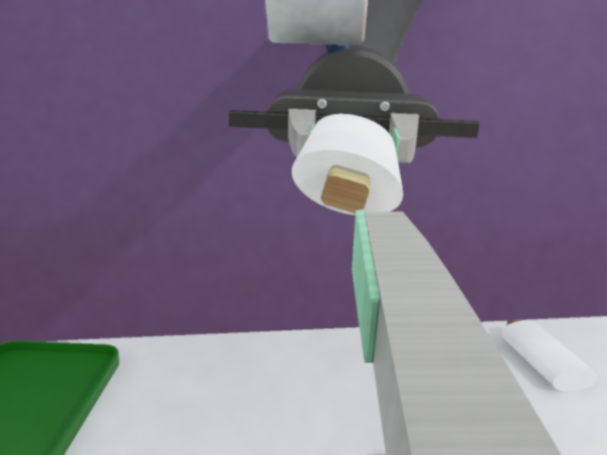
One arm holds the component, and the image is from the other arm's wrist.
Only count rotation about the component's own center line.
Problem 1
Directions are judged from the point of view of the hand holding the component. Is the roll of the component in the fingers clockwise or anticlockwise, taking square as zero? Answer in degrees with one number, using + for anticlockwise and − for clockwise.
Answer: +13
